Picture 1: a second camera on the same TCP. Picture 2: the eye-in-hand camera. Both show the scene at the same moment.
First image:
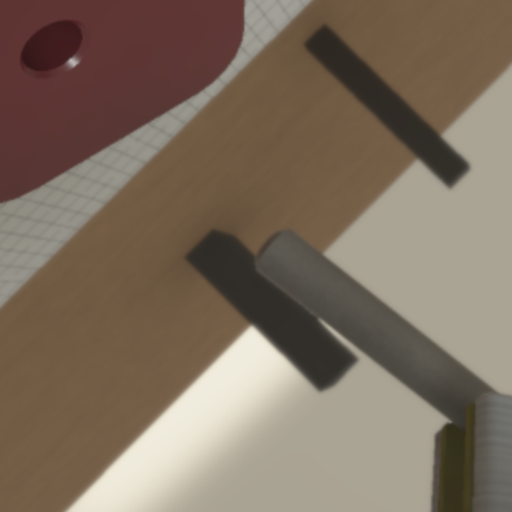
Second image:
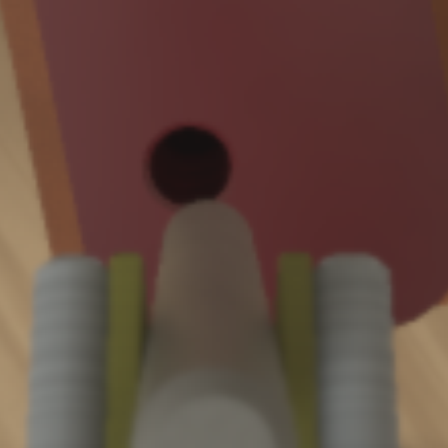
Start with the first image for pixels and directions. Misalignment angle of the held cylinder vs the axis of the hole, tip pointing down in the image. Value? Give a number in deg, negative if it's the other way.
6.7

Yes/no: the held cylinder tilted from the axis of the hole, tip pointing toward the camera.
Yes

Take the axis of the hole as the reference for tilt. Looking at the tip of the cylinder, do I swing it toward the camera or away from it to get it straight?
Away
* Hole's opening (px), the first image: (56, 49)
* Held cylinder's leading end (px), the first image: (268, 244)
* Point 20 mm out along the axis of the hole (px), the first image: (148, 141)
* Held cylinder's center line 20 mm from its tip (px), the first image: (370, 324)
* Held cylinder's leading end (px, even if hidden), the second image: (208, 243)
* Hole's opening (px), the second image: (190, 168)
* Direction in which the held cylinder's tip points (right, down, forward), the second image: [0.02, 0.03, 1.00]
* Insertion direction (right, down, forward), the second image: [0.03, -0.11, 0.99]
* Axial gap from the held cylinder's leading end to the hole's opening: 43.1 mm
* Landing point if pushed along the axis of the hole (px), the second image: (207, 143)
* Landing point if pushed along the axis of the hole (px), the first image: (74, 53)

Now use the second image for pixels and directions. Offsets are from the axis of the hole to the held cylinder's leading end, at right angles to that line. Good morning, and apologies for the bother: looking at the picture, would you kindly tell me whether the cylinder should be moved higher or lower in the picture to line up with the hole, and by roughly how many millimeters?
Lower, by 3.0 mm

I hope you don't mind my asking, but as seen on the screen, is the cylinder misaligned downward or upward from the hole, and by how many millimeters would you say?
Upward, 3.0 mm

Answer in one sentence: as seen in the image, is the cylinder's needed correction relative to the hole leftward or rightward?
Its needed correction is leftward.

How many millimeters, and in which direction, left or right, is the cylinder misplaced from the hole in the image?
2.1 mm, right
